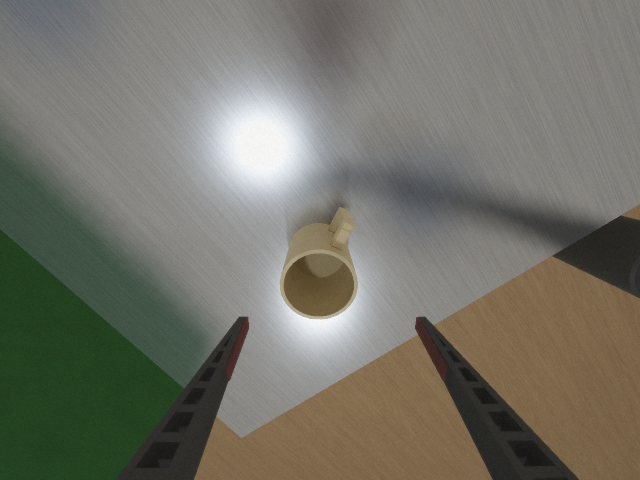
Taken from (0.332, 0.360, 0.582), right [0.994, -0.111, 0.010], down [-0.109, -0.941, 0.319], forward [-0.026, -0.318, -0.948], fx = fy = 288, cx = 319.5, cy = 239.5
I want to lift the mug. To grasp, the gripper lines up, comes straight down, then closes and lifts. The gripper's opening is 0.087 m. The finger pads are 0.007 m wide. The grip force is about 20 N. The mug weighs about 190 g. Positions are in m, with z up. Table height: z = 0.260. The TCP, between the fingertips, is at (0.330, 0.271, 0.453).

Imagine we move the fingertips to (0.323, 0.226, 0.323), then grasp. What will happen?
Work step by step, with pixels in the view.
Open fingertips: (279, 283) and (366, 283)
Their height above the table: 0.063 m
Way in: clear.
The fingers overlap it by 0.024 m from their tips.
Width at the pads: 0.068 m
Once gripped, the pads press on it about 10° from head-on.
Weight: about 190 g
Center of mass: (321, 259), 0.016 m horizontally from the middle of where it's gripped
The pads can hold that.
Answer: It's held firmly, and lifts cleanly.

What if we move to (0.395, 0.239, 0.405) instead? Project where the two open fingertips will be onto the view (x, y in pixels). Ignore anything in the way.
(362, 310) and (484, 311)

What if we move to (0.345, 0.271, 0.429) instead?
(282, 295) and (427, 295)

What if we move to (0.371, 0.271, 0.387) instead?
(324, 263) and (442, 263)

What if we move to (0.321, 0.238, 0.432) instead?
(252, 347) and (391, 347)
